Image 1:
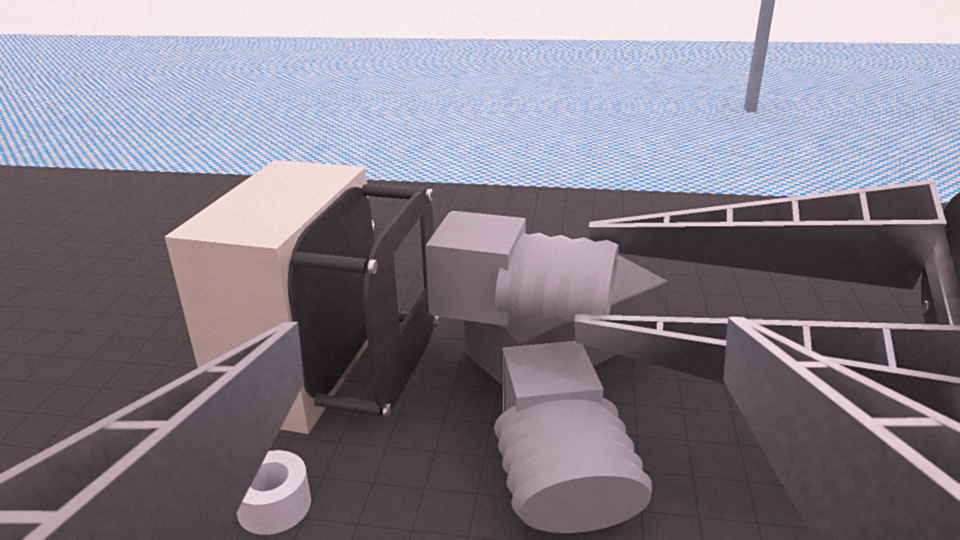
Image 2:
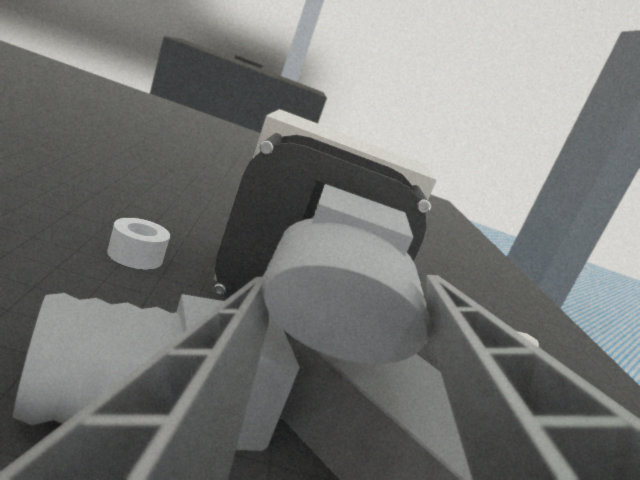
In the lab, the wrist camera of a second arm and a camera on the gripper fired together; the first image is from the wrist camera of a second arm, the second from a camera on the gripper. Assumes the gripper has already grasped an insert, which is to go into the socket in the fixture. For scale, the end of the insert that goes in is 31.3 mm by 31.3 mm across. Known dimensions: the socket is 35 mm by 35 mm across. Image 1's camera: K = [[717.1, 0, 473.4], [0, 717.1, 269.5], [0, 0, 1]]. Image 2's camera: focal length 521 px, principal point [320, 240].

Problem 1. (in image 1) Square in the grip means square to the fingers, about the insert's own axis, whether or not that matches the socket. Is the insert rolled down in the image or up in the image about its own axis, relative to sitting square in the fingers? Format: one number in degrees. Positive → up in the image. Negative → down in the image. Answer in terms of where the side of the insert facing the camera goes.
20.7
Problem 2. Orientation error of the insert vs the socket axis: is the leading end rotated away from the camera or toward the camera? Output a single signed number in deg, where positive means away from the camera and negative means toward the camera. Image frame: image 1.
0.5
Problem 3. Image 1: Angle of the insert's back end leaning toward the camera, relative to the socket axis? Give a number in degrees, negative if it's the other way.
0.5
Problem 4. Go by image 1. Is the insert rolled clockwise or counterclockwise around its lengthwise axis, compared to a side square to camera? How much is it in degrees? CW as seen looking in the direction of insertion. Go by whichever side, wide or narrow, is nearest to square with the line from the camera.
30.3° counterclockwise
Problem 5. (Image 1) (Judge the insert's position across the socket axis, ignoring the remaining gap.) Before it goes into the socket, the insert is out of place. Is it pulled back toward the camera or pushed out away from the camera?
Pulled back
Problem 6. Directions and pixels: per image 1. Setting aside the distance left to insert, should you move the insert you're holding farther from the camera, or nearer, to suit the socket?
Farther
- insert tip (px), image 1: [439, 261]
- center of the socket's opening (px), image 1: [412, 272]
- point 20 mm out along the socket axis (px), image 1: [459, 277]
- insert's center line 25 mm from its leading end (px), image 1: [499, 269]
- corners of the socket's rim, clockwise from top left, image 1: [423, 216], [427, 288], [400, 331], [394, 253]
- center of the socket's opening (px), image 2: [341, 238]
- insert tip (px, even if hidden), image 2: [350, 235]
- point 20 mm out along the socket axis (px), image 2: [341, 254]
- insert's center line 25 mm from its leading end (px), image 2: [349, 257]
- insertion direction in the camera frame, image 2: [0.06, -0.30, 0.95]
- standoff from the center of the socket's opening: 1.1 cm
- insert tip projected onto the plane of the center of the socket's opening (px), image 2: [350, 227]
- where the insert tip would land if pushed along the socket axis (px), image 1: [412, 258]
